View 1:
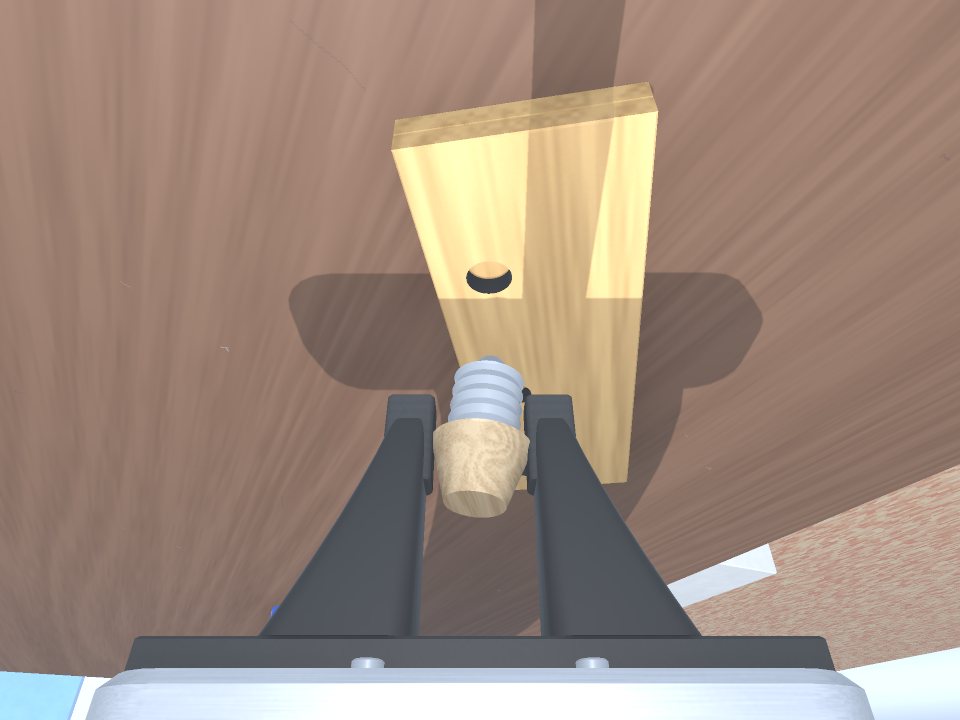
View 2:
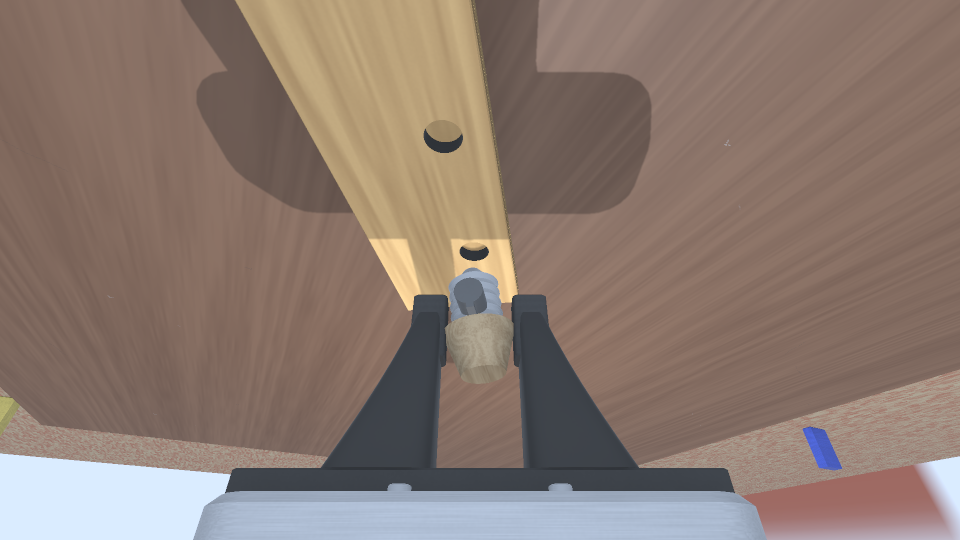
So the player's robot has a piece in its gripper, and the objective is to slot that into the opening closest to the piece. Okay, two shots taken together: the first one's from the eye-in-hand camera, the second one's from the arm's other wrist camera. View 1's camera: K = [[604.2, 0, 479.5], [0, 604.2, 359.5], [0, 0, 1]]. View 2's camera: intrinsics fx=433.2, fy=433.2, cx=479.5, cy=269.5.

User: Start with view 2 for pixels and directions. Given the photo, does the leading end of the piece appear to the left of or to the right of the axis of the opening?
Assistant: left

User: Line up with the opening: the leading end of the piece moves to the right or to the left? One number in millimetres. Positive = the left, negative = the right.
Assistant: -0.7

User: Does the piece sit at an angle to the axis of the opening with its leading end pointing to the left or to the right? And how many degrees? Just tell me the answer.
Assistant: 6° left

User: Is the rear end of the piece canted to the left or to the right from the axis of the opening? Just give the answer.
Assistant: right

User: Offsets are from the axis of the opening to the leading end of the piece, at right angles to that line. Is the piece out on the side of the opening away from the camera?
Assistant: No

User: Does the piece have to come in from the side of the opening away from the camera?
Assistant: No
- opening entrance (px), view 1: (489,278)
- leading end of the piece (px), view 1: (491,362)
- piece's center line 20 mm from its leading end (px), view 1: (482,435)
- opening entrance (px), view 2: (474,251)
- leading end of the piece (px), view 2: (471,272)
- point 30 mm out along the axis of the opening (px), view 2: (472,321)
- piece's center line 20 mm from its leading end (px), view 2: (477,324)
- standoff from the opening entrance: 17.4 mm
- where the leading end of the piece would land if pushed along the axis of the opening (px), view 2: (472,233)
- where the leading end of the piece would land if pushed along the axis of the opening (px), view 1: (490,307)
